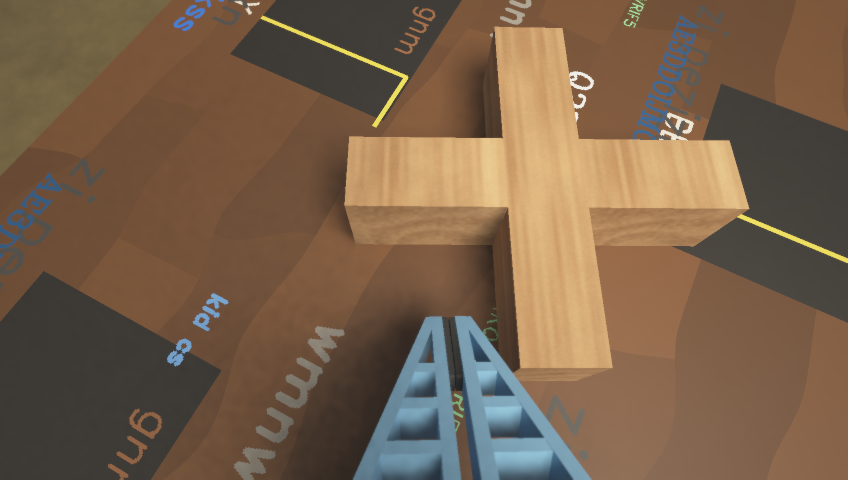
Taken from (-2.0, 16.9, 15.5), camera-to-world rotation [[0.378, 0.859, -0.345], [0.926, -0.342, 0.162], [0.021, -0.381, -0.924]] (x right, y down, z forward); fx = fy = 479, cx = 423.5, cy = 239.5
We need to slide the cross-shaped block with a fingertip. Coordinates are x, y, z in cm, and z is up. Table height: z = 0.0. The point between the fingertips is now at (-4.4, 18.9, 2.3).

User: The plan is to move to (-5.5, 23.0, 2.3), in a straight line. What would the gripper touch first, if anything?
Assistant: The cross-shaped block
